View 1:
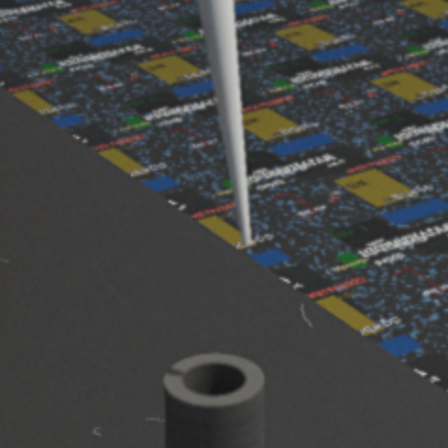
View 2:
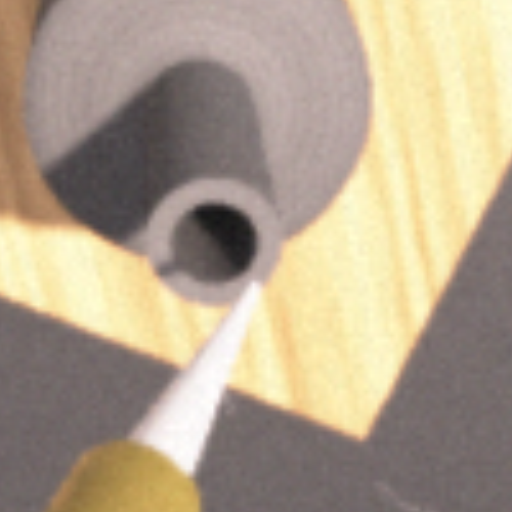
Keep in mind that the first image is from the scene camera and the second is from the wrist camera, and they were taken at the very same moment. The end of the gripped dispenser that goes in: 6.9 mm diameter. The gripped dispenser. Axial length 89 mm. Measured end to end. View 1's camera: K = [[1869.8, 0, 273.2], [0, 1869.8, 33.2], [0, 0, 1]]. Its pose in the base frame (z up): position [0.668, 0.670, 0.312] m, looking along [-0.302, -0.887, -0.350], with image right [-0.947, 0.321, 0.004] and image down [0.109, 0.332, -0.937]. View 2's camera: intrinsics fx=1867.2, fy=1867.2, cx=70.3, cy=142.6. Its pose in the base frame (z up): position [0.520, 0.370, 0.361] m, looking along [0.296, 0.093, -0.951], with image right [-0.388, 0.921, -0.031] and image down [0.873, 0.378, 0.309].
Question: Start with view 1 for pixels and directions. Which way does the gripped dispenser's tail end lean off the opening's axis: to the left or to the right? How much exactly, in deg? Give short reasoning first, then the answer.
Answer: Leading end at (246, 242)
30 mm back along its center line: (223, 60)
If it were straight, that would be at (246, 69)
The difference has a component of 23.1 px to the left
At about 6.35 px/mm, that's 23.1 / 6.35 = 3.6 mm
Its tail end leans asin(3.6 / 30) = 7° that way, so its leading end points to the right
Answer: left, 7°
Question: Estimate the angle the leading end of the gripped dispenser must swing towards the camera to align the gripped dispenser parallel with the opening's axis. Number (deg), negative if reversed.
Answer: -12
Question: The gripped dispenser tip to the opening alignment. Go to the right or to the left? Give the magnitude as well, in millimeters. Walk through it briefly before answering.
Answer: Leading end at (246, 242), opening at (214, 379)
Gap along the axis ≈ 24.9 mm
Pushed straight in, it lands at (246, 376)
Its miss has a component of 32.5 px to the right
Scale that way ≈ 6.03 px/mm
Offset = 32.5 / 6.03 = 5.4 mm
Answer: left, 5.4 mm
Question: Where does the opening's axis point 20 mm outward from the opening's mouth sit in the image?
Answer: (213, 271)
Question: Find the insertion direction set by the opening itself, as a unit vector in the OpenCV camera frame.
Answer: [0.00, 0.94, 0.35]
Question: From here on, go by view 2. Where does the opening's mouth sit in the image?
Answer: (214, 243)
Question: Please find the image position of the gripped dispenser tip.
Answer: (252, 288)
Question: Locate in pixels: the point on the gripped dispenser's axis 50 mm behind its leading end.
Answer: (142, 486)
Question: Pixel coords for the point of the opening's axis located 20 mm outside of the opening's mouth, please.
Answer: (221, 308)
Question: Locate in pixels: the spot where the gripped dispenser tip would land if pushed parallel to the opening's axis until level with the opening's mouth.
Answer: (240, 208)
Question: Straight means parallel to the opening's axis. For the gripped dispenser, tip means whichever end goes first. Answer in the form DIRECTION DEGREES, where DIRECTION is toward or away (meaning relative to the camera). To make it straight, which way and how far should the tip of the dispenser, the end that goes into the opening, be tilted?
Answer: toward 5
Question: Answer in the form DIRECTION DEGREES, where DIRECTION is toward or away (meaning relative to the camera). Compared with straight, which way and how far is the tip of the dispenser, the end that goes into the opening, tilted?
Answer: away 5
